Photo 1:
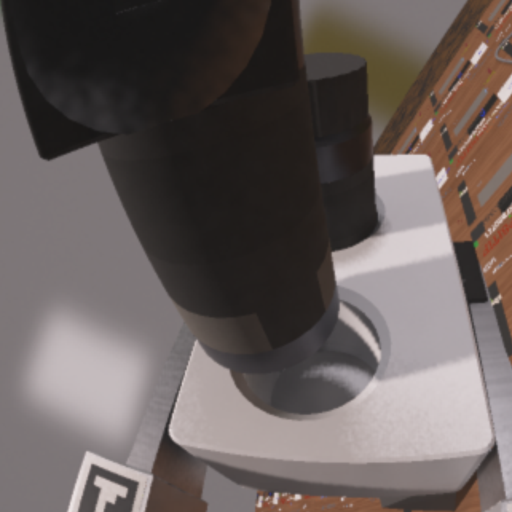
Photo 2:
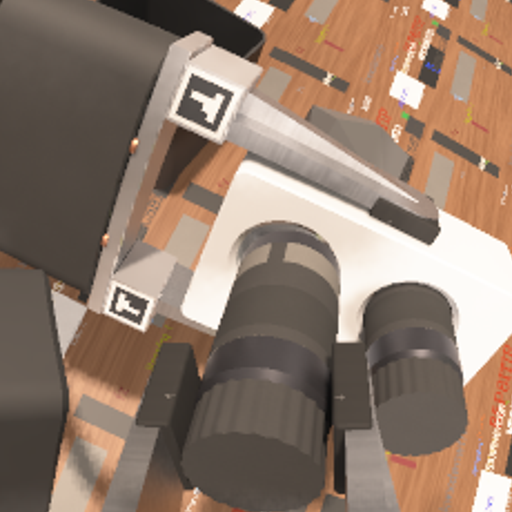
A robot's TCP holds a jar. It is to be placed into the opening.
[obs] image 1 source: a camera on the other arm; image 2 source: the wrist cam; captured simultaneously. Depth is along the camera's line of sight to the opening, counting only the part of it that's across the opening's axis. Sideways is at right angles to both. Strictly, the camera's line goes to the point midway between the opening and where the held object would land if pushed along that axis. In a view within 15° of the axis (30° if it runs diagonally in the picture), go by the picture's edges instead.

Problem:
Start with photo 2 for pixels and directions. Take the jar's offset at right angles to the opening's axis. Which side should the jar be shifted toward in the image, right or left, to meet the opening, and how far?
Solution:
Left, 2 mm
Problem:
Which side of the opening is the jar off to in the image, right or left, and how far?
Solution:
Right, 2 mm
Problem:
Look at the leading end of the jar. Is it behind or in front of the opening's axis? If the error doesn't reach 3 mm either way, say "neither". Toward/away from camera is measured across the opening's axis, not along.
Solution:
In front
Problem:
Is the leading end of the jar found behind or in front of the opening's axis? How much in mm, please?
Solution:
In front, 6 mm
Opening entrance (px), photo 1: [306, 343]
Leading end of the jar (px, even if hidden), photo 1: [267, 315]
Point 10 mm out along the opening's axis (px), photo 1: [296, 311]
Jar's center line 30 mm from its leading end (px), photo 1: [216, 168]
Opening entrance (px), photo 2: [282, 269]
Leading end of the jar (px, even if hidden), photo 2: [291, 270]
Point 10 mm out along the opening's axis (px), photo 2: [277, 290]
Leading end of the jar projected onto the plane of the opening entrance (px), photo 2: [294, 255]
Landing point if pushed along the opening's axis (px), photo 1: [277, 338]
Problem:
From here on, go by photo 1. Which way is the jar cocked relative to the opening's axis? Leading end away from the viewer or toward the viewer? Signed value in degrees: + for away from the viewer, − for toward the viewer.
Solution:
0
